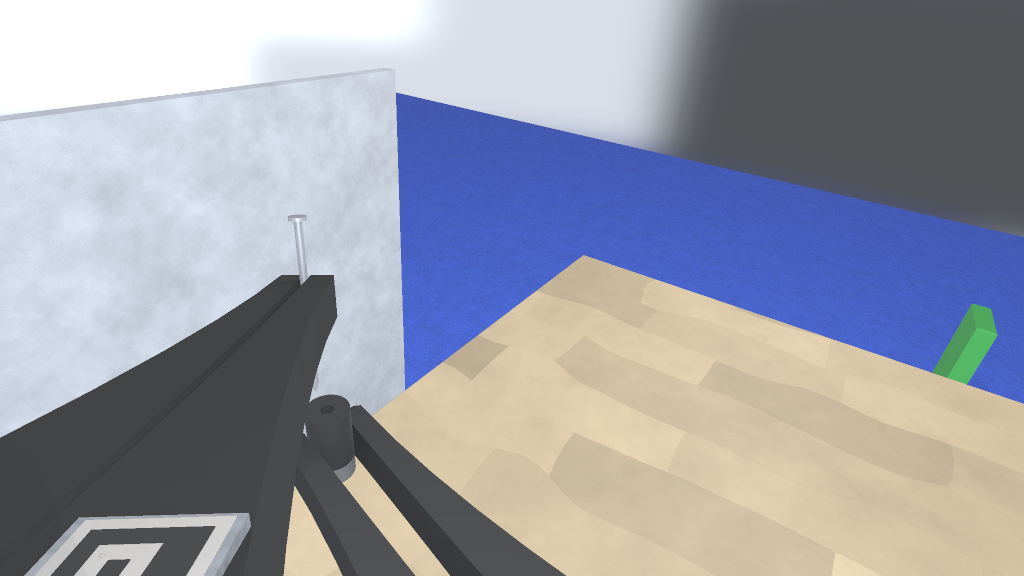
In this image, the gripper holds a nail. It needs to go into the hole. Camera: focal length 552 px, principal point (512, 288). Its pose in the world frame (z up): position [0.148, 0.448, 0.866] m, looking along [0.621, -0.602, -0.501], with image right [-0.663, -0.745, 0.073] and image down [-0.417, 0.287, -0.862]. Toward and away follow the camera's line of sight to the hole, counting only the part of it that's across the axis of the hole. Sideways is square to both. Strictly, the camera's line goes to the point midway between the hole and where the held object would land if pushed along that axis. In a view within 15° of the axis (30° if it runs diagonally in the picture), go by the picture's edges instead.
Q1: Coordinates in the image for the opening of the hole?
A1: (327, 409)
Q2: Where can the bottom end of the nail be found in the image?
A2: (315, 391)
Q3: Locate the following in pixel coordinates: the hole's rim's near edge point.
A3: (327, 414)
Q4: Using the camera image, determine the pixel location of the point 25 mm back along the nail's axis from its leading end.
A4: (307, 311)
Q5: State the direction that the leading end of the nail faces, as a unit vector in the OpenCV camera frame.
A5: [-0.02, 0.95, 0.32]
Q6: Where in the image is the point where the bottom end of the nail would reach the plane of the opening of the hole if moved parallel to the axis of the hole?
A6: (317, 404)
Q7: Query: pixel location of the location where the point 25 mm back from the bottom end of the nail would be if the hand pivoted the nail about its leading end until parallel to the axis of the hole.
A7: (306, 319)
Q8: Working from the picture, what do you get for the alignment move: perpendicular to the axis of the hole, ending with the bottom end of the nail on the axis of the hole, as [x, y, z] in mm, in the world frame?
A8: [-3.6, -1.2, 0.0]
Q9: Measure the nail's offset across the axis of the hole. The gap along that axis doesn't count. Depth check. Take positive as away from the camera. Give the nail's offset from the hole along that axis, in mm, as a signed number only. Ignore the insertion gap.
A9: +2.9
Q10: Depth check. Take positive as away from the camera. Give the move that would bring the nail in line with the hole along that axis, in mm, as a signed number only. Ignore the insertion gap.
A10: -2.9
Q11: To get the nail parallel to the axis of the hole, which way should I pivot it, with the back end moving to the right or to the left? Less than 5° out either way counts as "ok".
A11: ok
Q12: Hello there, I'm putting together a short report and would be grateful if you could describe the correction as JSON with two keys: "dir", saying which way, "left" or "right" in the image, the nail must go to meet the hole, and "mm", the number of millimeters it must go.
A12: {"dir": "right", "mm": 2.4}
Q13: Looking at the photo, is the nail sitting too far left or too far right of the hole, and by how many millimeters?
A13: Too far left, 2.4 mm
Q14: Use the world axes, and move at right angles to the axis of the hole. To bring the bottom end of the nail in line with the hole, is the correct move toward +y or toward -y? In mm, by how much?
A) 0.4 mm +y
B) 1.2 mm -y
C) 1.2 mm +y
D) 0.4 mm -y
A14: B
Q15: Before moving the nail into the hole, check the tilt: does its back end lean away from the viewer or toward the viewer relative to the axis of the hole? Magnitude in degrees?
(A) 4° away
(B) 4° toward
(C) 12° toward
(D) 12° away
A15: D
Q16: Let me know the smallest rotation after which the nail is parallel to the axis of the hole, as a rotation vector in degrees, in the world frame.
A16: [-5, -10, 0]
